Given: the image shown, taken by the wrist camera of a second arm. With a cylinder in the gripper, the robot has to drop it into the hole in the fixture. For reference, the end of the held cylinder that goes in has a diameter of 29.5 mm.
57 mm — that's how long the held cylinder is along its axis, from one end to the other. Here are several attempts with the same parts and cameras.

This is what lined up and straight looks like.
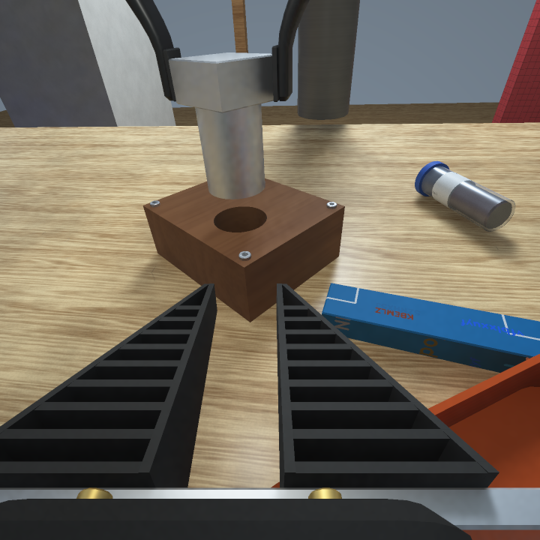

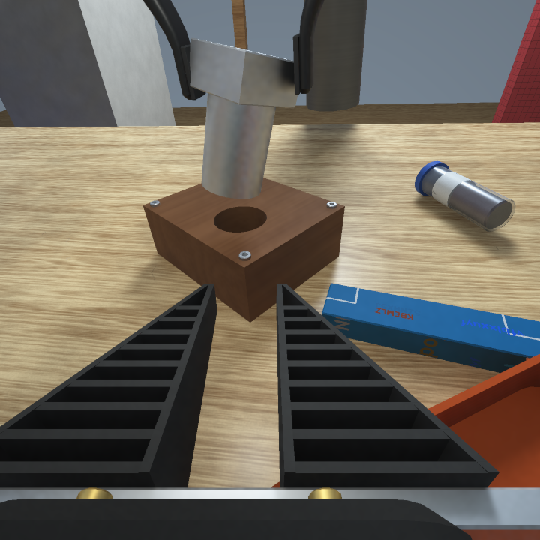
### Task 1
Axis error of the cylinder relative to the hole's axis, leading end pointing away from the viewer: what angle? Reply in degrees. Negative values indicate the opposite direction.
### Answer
-2

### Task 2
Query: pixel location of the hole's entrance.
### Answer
(240, 218)

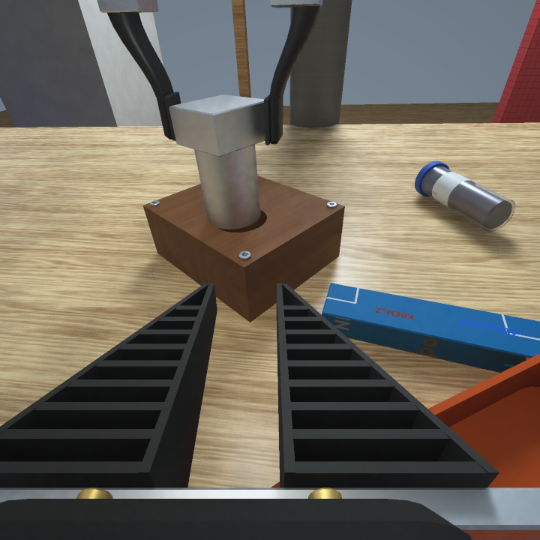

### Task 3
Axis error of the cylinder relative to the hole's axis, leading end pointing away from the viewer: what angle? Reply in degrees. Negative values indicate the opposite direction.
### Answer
0

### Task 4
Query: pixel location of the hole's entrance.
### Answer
(240, 218)

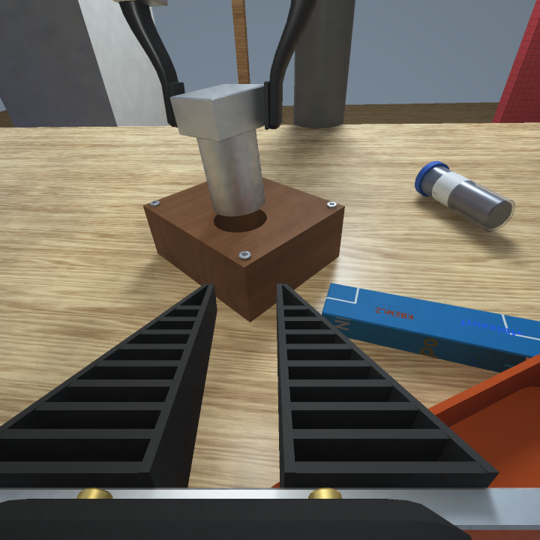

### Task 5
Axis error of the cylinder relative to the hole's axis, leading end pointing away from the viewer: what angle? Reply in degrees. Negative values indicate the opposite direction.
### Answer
-2

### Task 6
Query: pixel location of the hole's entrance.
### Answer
(240, 218)

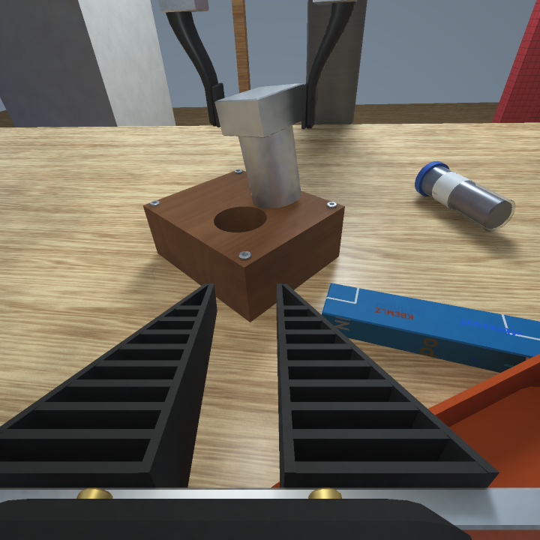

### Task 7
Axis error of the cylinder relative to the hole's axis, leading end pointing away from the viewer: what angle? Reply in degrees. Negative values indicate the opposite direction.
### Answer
-3

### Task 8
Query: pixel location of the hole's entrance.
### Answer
(240, 218)

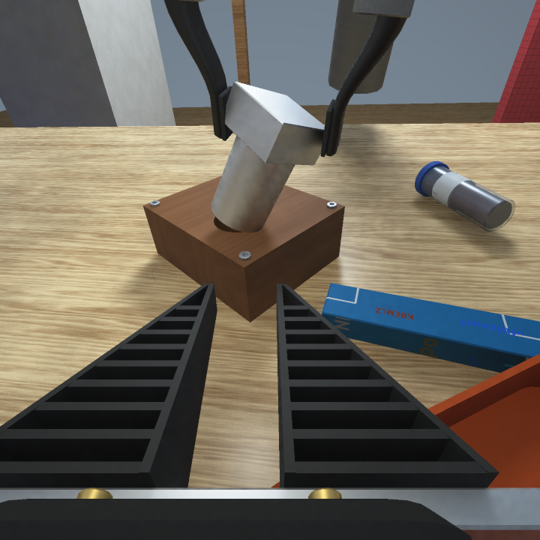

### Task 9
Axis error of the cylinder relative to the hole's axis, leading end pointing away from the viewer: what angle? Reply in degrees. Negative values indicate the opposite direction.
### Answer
7

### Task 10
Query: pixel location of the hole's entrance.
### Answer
(240, 218)

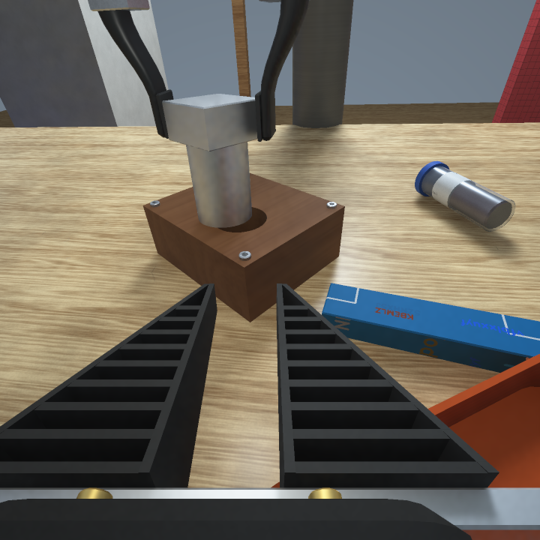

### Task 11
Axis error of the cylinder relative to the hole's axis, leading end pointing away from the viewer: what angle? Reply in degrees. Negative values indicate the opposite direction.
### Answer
-3

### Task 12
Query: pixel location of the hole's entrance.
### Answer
(240, 218)

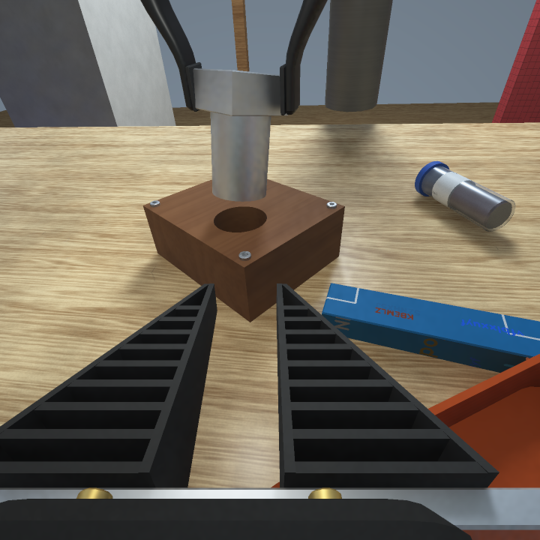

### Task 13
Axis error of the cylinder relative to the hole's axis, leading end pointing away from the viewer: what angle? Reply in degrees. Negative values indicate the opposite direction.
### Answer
-7

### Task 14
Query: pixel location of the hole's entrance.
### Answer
(240, 218)
